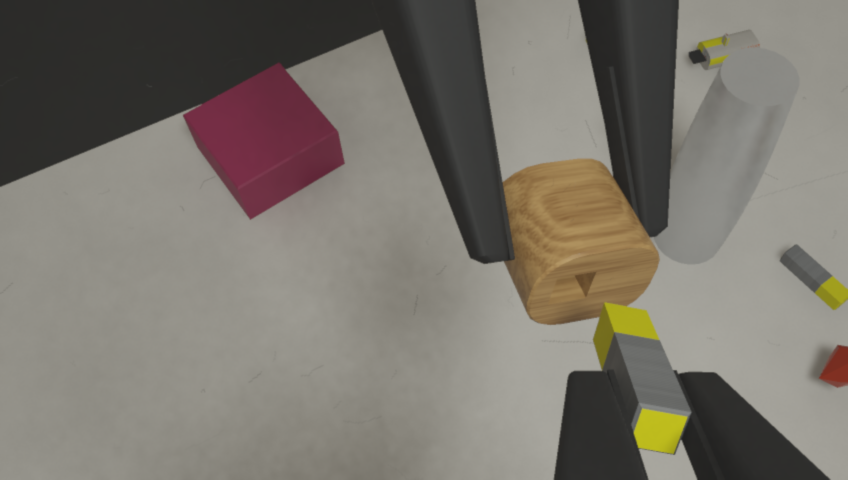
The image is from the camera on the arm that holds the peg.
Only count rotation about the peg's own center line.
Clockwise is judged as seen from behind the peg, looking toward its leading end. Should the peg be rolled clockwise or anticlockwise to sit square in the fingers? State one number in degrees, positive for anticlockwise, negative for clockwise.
11.1
